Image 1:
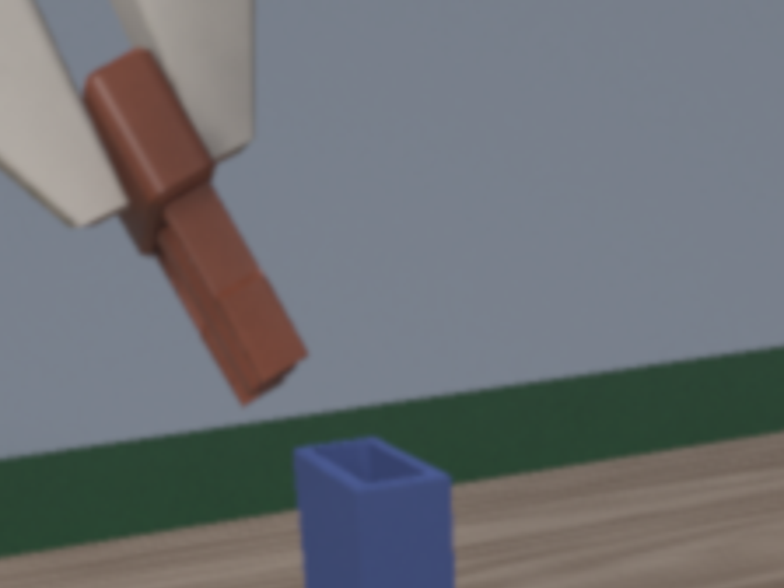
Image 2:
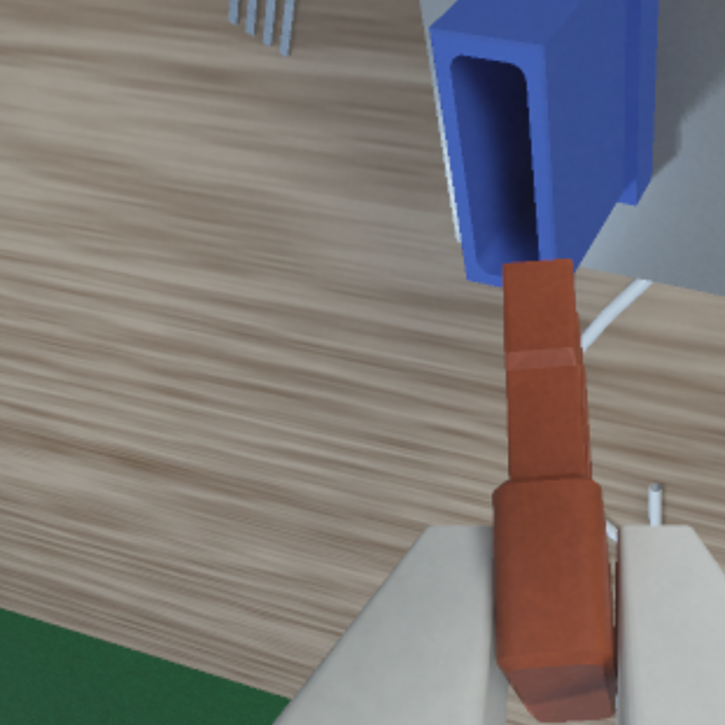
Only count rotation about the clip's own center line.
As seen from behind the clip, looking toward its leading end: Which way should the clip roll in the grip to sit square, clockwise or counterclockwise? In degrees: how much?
clockwise, 3°
